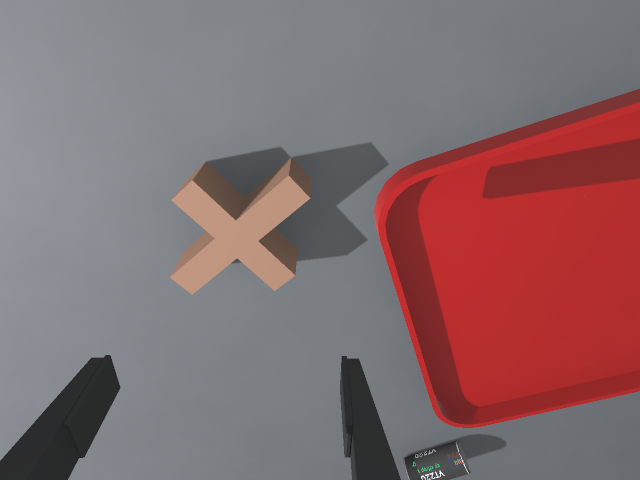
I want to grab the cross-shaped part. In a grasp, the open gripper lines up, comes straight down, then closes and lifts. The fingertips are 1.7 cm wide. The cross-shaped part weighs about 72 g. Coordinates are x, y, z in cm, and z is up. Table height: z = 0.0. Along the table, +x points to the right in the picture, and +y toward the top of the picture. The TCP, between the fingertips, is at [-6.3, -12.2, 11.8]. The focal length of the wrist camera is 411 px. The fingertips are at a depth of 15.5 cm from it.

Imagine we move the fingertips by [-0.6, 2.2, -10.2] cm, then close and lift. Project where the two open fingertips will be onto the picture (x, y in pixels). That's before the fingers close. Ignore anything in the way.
[173, 206] and [321, 207]

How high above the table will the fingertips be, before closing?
1.7 cm

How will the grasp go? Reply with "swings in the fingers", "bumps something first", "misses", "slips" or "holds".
holds

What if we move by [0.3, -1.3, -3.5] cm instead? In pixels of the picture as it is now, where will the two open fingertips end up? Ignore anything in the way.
[162, 334] and [342, 335]

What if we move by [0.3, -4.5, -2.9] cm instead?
[169, 392] and [341, 392]

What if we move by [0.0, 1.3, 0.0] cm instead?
[107, 346] and [341, 347]

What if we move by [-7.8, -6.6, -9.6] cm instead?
[82, 332] and [211, 333]
